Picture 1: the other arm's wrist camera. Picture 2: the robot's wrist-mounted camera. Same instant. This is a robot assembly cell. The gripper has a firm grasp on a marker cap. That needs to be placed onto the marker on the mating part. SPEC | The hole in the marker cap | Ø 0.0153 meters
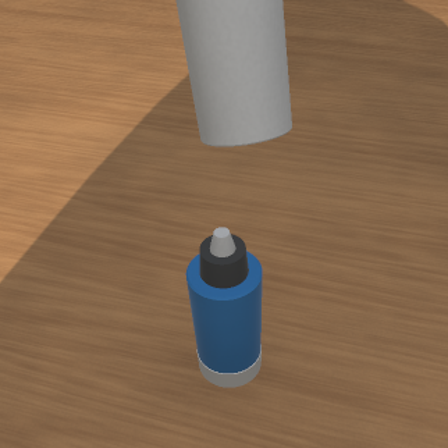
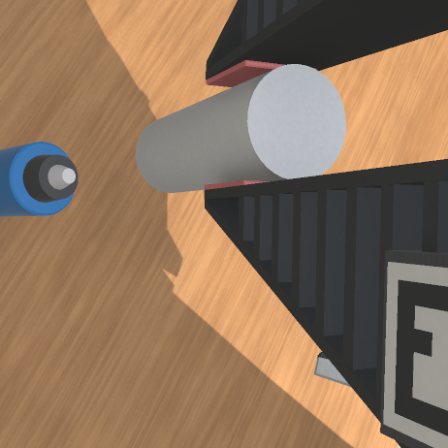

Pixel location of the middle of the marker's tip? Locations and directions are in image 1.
(221, 232)

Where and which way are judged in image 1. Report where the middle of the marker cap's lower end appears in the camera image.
(246, 133)

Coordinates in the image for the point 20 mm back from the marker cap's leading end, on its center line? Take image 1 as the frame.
(231, 15)

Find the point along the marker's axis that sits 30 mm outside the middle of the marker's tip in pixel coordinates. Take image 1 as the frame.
(214, 122)

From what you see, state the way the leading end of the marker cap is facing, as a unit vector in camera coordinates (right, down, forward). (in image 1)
[0.14, 0.82, 0.56]

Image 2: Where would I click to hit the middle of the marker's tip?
(69, 175)

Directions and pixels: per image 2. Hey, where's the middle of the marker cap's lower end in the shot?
(170, 155)

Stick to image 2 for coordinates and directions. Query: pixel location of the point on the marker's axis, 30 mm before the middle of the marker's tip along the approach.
(133, 168)

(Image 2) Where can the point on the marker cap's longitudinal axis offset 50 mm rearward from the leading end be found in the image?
(278, 128)

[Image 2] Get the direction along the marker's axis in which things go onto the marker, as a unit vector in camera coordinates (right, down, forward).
[-0.64, -0.03, 0.77]

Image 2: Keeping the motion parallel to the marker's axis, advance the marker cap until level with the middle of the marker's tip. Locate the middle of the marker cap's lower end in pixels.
(99, 165)

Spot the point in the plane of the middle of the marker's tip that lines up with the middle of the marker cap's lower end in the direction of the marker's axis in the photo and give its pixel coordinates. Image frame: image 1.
(247, 253)

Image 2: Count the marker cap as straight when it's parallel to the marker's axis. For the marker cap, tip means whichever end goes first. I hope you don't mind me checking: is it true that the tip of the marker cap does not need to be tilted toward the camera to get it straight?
No

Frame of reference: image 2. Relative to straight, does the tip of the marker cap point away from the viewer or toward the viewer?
away

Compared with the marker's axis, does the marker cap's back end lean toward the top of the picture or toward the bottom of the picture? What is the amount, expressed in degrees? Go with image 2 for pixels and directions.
Up, 2°

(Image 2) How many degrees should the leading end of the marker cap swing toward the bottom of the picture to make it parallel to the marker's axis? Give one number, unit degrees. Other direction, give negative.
-2

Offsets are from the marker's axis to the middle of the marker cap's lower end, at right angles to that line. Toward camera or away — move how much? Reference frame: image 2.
10.4 mm toward the camera.

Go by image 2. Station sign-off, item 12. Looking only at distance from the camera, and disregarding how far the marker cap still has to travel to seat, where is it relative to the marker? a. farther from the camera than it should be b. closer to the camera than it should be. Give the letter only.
a
